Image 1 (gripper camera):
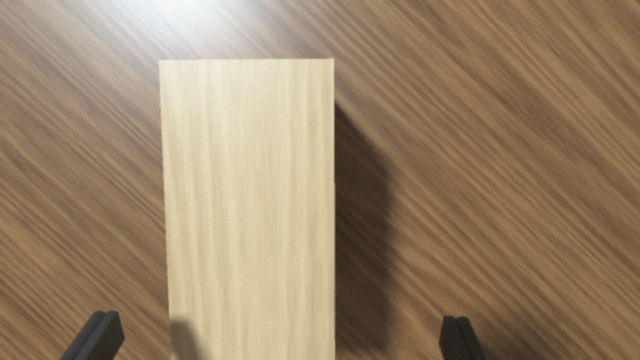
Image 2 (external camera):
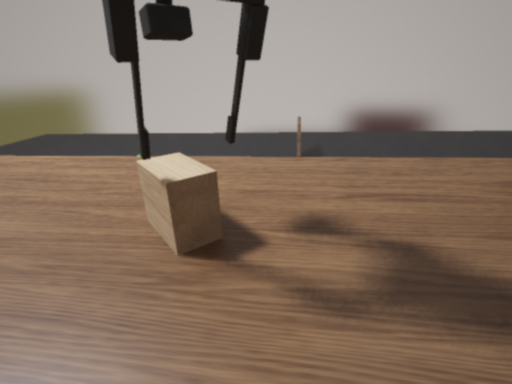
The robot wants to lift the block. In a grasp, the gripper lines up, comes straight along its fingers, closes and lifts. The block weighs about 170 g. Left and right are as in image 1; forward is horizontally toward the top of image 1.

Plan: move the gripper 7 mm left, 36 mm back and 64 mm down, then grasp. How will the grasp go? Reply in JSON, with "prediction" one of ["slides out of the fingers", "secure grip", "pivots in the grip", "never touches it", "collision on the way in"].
{"prediction": "never touches it"}

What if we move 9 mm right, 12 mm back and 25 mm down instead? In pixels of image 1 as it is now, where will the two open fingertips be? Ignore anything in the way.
[193, 324] and [443, 328]

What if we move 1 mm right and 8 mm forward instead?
[127, 292] and [447, 296]

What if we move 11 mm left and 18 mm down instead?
[116, 295] and [383, 299]

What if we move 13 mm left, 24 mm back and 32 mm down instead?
[137, 348] and [368, 352]
